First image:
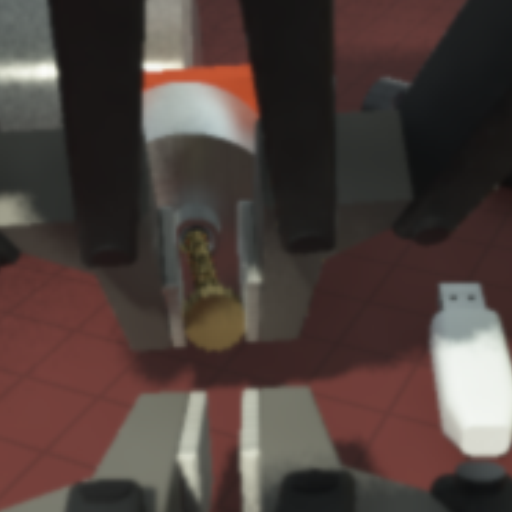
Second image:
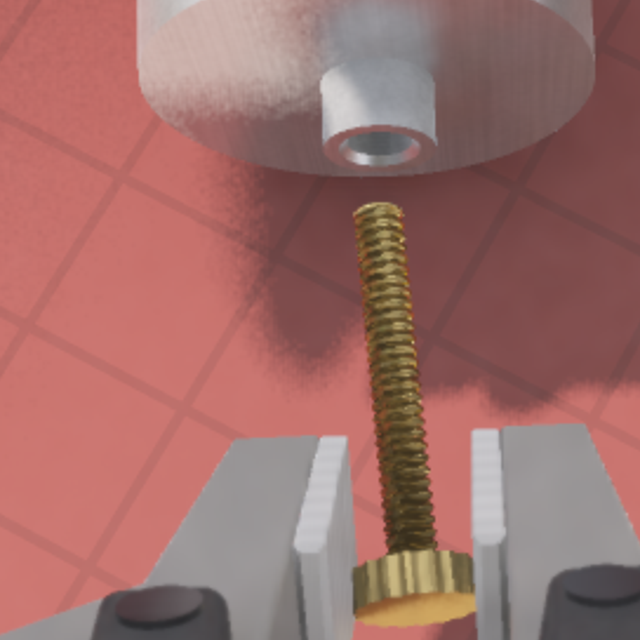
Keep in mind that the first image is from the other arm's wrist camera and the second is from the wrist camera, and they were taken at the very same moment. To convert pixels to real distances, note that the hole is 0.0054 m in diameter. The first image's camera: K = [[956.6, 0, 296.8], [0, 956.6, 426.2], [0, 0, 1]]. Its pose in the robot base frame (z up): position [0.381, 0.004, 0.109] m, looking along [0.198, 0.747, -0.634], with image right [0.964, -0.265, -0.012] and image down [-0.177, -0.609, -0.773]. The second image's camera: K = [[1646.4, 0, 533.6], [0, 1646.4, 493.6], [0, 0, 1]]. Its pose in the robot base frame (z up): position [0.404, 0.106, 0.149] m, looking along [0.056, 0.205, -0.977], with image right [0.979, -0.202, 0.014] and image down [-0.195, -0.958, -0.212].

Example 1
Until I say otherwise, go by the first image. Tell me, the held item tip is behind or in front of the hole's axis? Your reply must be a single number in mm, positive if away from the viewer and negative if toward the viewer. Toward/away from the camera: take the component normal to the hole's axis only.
-3.8
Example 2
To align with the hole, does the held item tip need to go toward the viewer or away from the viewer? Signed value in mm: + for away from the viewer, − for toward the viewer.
3.8
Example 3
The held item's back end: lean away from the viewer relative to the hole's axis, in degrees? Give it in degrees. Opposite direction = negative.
-6
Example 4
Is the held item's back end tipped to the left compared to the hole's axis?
No
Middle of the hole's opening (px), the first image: (196, 240)
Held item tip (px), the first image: (195, 240)
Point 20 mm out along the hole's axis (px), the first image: (200, 297)
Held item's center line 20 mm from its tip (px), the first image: (207, 288)
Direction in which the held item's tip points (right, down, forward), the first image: [-0.18, -0.54, 0.82]
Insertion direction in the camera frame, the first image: [-0.12, -0.63, 0.77]
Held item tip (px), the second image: (378, 213)
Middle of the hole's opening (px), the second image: (379, 149)
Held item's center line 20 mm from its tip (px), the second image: (402, 451)
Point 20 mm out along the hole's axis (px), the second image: (387, 384)
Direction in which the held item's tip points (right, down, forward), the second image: [-0.12, -0.94, 0.31]
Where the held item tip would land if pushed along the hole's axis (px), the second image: (375, 129)
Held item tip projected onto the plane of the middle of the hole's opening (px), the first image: (194, 222)
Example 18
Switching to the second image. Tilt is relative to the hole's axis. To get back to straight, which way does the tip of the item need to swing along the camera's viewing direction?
Toward the camera
